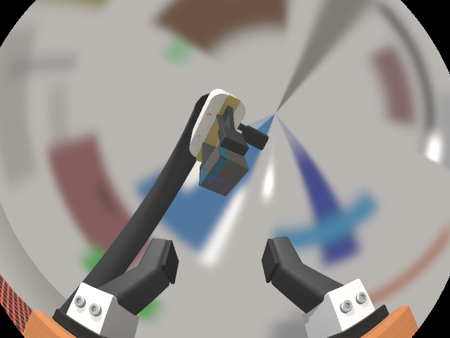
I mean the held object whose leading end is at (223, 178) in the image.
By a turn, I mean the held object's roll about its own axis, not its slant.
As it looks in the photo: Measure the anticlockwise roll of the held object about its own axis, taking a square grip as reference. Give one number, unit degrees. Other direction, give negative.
-5.2
